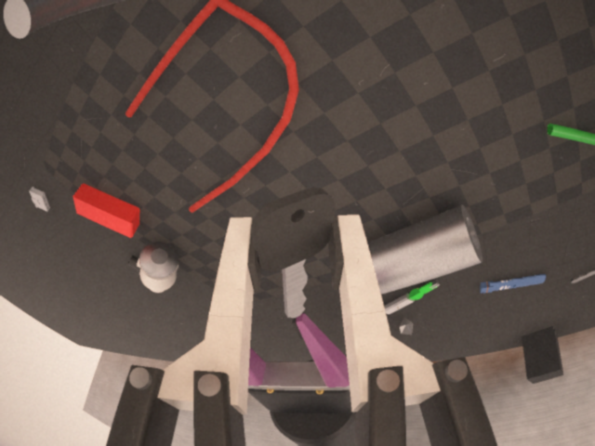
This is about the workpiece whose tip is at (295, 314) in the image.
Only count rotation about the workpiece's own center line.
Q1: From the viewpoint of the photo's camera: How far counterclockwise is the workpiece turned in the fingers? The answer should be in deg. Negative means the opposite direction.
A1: 28
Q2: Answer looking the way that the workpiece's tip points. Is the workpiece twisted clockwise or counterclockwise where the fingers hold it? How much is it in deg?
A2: 28° counterclockwise
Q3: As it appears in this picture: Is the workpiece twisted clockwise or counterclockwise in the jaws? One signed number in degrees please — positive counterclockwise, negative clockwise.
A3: 28
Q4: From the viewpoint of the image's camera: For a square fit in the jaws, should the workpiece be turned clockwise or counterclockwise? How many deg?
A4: 28° clockwise
